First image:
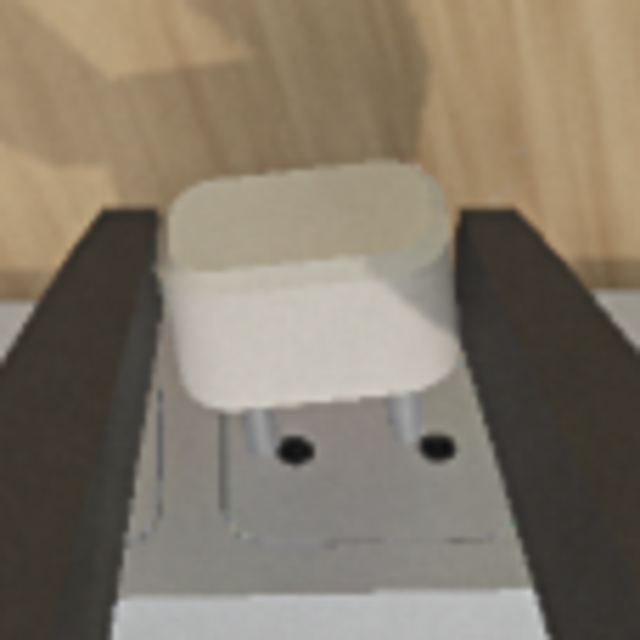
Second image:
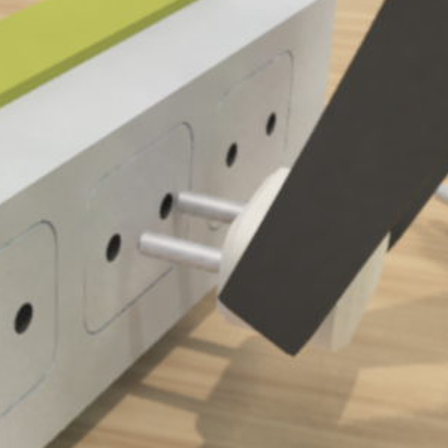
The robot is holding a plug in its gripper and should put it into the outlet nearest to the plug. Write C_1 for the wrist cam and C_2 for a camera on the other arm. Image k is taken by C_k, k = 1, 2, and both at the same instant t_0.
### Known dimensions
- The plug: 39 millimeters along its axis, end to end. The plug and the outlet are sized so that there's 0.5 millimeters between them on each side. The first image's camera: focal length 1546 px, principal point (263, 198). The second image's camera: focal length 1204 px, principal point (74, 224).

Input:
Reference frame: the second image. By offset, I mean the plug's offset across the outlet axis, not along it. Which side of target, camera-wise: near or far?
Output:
Far.

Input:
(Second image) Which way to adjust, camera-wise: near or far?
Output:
Near.

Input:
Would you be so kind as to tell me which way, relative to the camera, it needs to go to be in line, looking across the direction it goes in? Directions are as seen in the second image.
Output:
Toward the camera

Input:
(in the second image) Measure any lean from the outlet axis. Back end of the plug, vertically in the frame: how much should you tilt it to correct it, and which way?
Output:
3°, down

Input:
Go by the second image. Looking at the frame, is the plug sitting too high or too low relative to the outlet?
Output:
Too high

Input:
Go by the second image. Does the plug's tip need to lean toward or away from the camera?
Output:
It needs to lean away from the camera.

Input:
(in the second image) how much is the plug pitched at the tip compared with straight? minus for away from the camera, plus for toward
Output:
+8°
